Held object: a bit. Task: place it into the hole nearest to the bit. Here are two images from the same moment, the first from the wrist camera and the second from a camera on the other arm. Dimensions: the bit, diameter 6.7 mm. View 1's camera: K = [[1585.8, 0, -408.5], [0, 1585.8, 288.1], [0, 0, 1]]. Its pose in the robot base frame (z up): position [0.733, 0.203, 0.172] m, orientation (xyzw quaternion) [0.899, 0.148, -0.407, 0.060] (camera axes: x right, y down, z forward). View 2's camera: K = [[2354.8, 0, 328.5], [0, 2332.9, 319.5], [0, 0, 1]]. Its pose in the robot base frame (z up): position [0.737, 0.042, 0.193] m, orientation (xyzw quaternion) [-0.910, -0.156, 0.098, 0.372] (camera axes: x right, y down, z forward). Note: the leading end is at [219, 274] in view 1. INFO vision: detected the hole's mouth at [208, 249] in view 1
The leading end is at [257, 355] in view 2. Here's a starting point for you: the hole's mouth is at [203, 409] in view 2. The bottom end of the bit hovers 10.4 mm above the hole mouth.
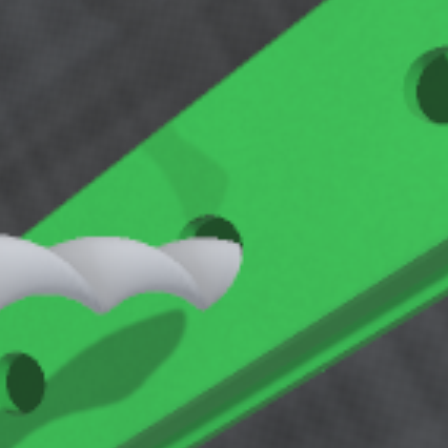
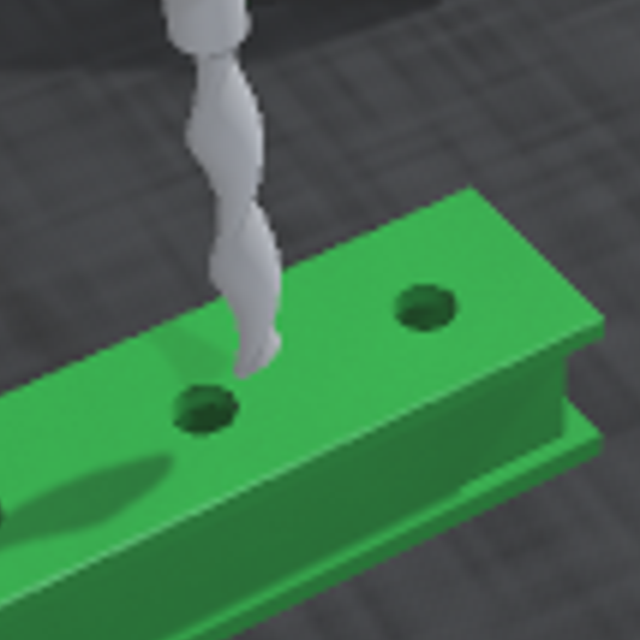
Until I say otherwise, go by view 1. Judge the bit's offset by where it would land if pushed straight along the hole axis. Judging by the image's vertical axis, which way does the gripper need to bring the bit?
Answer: Up
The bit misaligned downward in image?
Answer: Yes
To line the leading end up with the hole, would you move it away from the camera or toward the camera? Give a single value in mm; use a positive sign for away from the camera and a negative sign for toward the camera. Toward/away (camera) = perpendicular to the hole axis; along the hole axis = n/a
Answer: 6.6
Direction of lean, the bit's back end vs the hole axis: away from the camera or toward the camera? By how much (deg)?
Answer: Away, 1 deg
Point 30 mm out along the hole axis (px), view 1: [38, 240]
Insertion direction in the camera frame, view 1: [0.75, 0.01, 0.66]
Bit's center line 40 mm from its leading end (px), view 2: [209, 35]
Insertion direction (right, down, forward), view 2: [0.06, 0.71, 0.70]
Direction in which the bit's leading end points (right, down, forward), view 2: [0.08, 0.69, 0.72]
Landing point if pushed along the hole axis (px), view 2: [265, 427]
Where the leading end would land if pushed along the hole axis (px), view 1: [271, 276]
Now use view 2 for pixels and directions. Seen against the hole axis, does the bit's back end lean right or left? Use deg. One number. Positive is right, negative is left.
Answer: -1
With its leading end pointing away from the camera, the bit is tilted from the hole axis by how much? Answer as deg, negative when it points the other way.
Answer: 1
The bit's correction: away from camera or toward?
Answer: Away from the camera.
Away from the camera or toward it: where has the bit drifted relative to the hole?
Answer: Toward it
